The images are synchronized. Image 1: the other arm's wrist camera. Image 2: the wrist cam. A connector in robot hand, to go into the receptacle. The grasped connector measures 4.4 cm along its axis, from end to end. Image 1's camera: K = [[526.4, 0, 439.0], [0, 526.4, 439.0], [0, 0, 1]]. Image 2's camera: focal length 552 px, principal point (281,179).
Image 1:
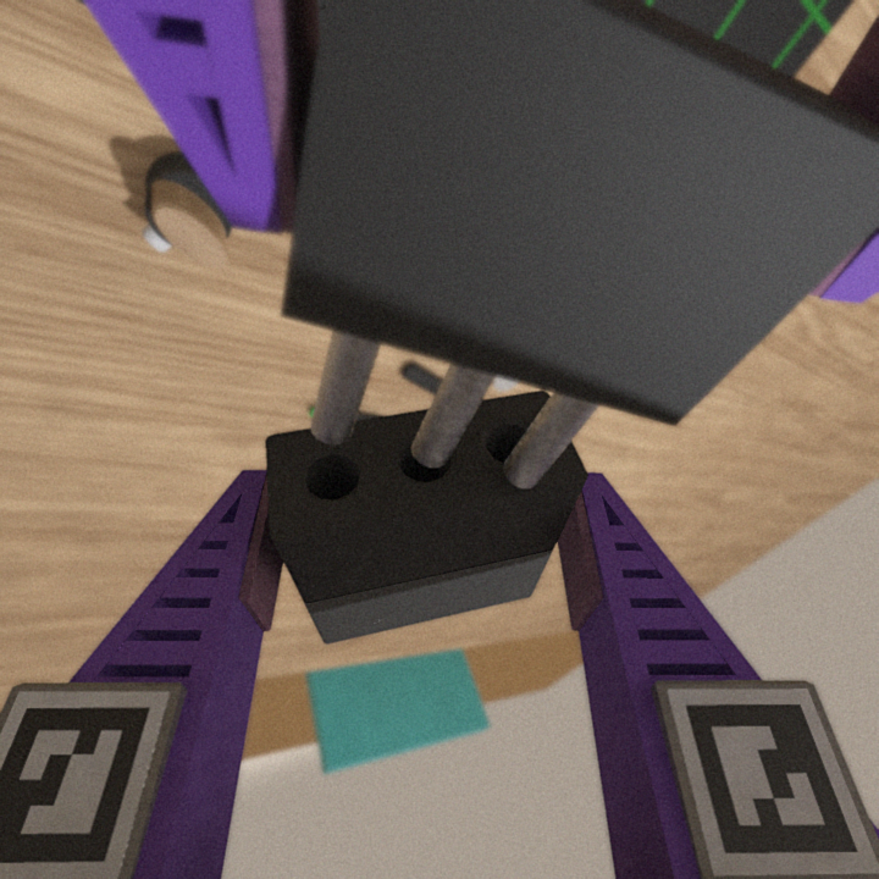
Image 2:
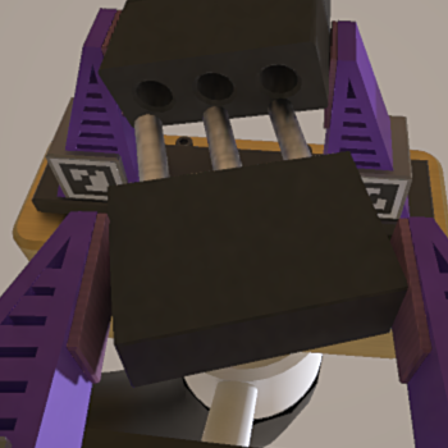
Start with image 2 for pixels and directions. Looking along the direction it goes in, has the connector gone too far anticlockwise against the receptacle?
No
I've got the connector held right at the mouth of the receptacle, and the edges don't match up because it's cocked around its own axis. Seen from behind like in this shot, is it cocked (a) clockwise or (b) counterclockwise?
a
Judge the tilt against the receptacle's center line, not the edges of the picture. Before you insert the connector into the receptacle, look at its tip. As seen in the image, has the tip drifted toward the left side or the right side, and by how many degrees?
The left side, 16 degrees
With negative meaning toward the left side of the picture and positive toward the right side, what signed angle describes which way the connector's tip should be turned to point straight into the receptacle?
+16°
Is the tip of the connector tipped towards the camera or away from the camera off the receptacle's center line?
away
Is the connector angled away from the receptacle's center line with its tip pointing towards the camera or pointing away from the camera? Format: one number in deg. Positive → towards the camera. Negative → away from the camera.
-8
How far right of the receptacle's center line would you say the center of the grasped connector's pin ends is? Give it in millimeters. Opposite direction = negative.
1.1
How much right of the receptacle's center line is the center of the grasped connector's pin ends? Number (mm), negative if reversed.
1.1
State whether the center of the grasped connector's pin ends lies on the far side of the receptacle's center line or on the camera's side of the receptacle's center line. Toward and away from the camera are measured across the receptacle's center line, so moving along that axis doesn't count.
far side
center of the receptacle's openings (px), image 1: (424,456)
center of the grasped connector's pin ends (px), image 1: (430,451)
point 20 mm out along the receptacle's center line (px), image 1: (426,341)
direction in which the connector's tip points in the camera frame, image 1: [-0.33, 0.62, 0.71]
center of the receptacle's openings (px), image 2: (214,89)
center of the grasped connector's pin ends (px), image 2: (215,116)
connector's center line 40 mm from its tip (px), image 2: (261,312)
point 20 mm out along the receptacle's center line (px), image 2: (196,176)
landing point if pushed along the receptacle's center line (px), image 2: (218,99)
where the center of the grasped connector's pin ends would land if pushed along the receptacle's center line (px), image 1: (429,471)
